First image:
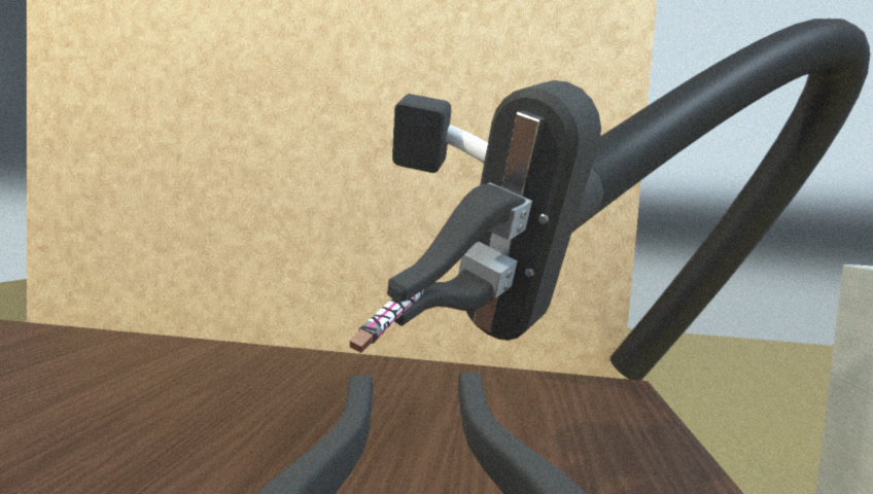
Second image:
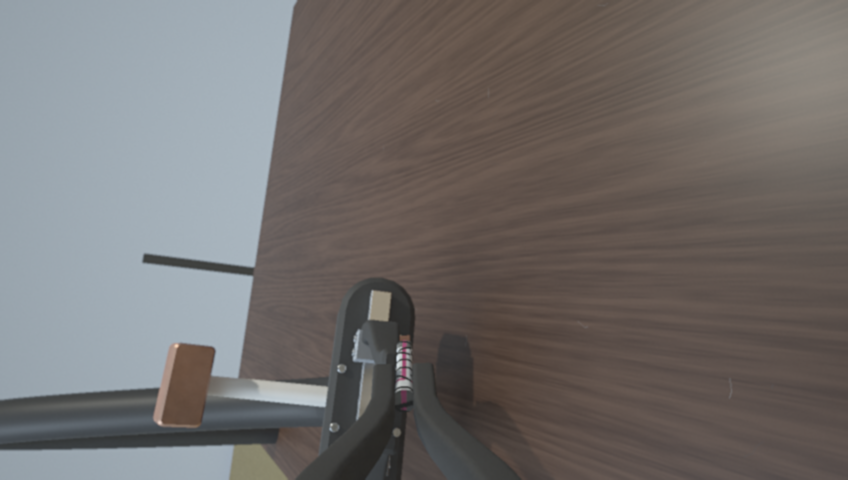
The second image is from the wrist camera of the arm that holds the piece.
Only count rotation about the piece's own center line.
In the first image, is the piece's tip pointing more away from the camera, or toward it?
Toward
